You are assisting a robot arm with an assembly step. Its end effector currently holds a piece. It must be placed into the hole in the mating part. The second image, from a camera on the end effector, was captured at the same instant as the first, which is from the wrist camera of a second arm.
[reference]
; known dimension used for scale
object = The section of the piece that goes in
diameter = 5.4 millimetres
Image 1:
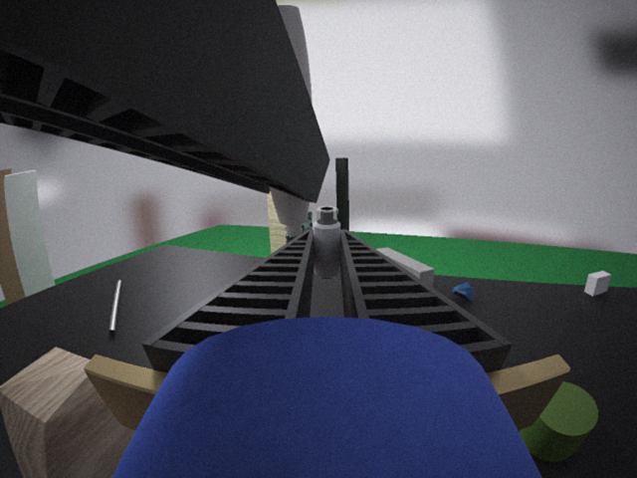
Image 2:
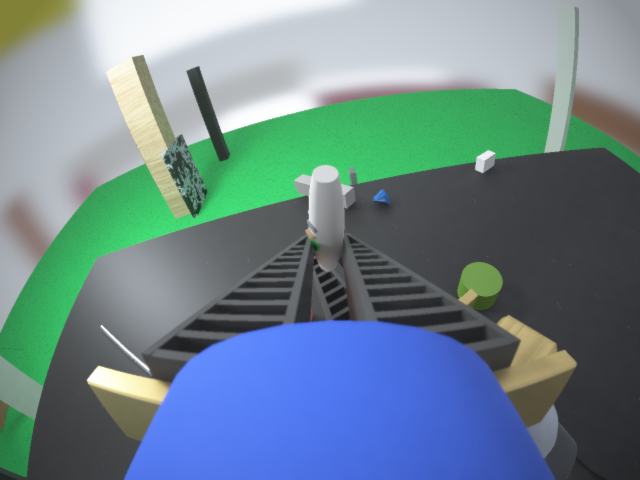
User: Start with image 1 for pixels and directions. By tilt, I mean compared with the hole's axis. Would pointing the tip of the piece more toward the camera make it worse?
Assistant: No

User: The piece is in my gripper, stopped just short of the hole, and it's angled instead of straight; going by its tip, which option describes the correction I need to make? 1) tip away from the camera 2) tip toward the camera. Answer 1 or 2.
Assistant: 2

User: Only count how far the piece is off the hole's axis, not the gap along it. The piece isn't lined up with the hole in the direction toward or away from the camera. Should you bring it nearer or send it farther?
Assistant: Farther

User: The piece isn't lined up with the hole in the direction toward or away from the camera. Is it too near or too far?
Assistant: Too near

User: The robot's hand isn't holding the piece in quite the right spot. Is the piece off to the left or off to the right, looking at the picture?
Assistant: It's off to the left.
